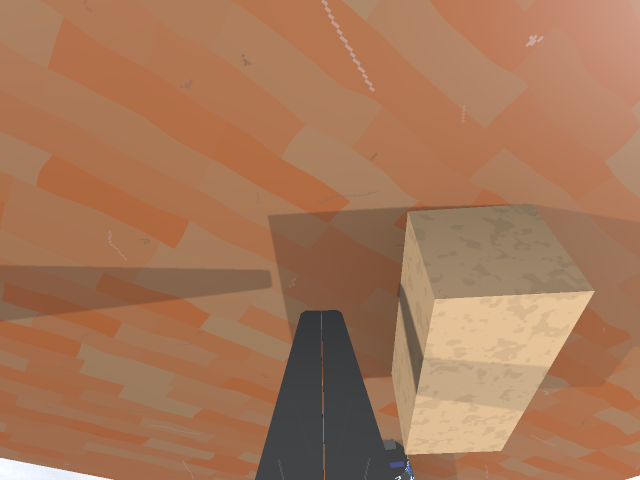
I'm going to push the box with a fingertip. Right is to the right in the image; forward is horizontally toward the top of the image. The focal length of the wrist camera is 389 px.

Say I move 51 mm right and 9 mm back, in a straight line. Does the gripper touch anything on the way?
Yes.

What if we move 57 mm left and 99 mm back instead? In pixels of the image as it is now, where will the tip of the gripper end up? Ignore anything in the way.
(183, 468)

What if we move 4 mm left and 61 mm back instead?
(310, 425)
